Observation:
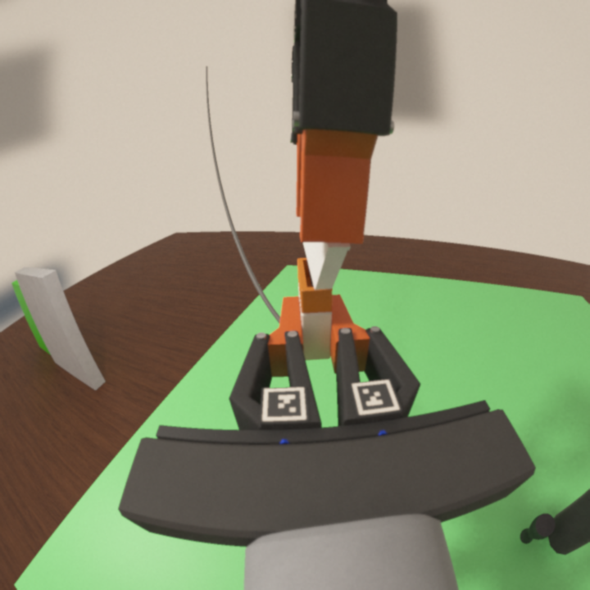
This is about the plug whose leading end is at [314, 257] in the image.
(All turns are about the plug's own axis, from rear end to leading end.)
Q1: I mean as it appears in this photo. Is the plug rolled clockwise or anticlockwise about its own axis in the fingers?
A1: Anticlockwise
